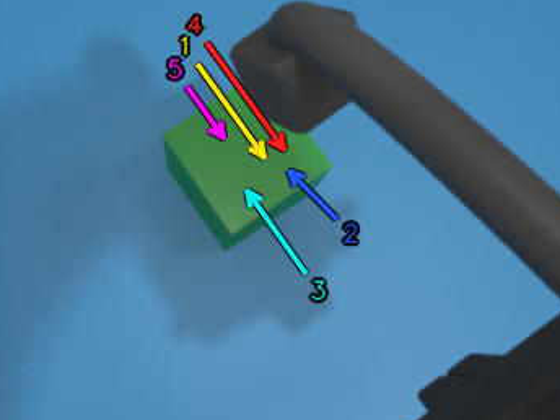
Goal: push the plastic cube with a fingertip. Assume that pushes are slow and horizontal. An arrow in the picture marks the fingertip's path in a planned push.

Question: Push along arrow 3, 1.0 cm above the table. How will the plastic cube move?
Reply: It slides along with almost no turn.
